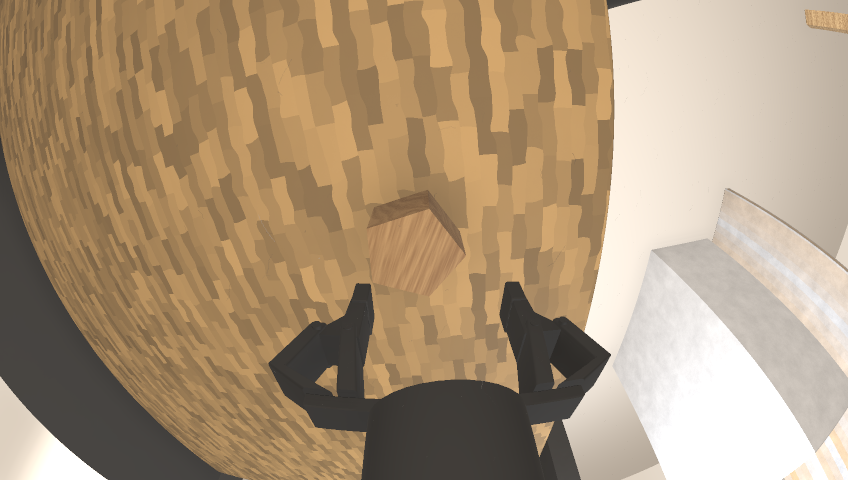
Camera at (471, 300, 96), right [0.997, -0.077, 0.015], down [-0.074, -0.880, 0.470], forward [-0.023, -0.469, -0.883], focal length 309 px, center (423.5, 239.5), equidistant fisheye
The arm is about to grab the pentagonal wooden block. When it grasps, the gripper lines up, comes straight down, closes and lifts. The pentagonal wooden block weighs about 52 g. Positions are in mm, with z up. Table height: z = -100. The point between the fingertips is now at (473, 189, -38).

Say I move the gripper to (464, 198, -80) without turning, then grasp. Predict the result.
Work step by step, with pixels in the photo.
Open fingertips: (364, 251) and (474, 250)
Their height above the table: 20 mm
Way in: clear.
The fingers overlap it by 13 mm from their tips.
Width at the pads: 59 mm
Once gripped, the pads press on it head-on.
Weight: about 52 g
Center of mass: (413, 243), 4 mm horizontally from the middle of where it's gripped
The pads can hold that.
Answer: It's held firmly, and lifts cleanly.
